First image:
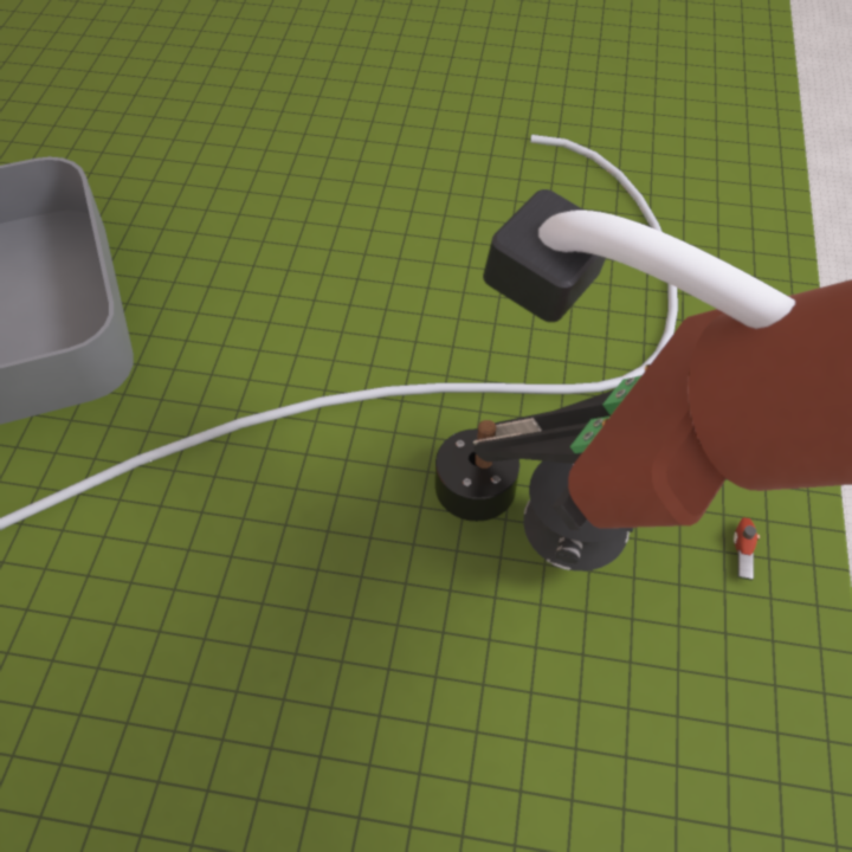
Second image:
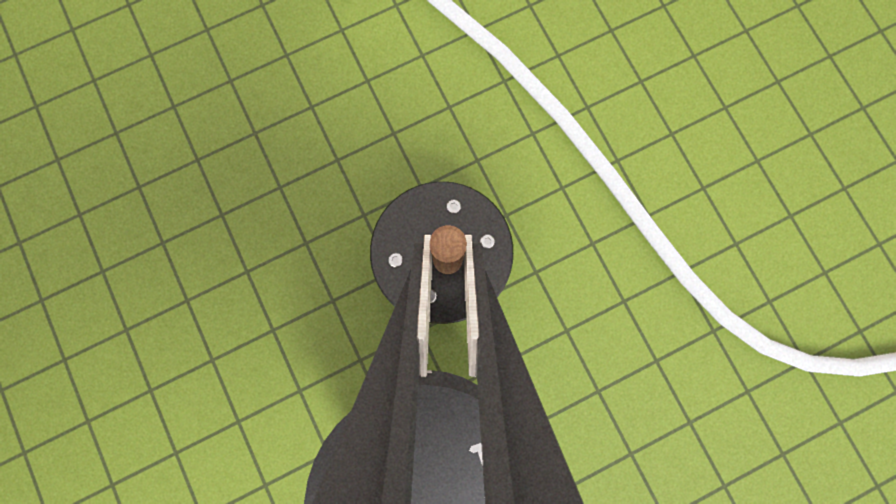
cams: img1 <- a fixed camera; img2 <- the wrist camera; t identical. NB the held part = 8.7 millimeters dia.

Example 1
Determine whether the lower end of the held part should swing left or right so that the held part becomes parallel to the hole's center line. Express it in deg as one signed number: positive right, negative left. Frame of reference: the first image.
0
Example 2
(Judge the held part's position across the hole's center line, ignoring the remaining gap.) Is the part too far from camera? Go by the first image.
No
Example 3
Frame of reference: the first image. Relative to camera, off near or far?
Near
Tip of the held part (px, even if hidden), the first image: [484, 462]
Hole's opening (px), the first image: [477, 458]
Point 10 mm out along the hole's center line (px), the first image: [478, 447]
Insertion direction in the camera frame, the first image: [-0.01, 0.58, 0.81]
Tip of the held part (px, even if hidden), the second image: [447, 259]
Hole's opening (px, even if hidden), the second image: [447, 246]
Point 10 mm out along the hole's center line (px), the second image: [447, 241]
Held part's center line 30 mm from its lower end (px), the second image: [448, 244]
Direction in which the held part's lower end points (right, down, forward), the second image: [0.00, 0.14, 0.99]
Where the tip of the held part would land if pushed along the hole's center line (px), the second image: [447, 259]
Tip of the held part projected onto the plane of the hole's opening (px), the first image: [484, 462]
